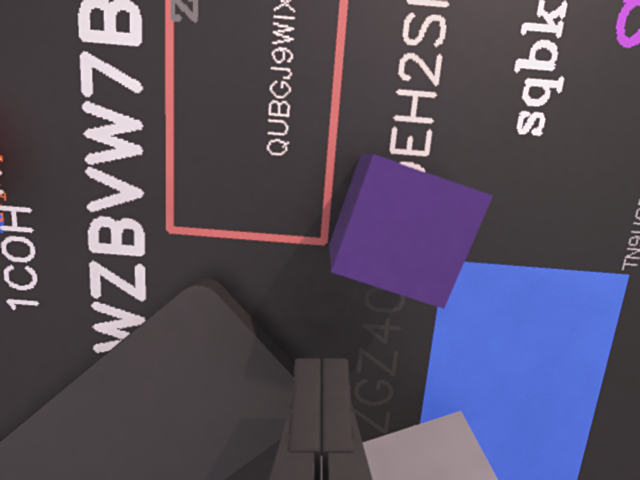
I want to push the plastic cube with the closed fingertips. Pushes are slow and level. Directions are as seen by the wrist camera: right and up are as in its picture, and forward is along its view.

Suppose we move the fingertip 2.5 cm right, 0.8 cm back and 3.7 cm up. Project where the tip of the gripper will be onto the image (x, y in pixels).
[400, 270]

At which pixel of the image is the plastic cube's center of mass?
[398, 223]

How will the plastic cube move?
It slides, and turns counterclockwise by about 20° (seen from above).

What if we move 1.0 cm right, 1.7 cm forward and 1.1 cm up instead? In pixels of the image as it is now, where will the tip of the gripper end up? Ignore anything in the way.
[348, 331]

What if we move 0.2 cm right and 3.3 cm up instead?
[326, 280]

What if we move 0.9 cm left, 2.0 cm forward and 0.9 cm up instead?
[297, 335]

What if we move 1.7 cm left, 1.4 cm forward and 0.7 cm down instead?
[275, 380]

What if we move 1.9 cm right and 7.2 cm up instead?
[377, 165]

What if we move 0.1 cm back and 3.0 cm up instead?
[321, 288]
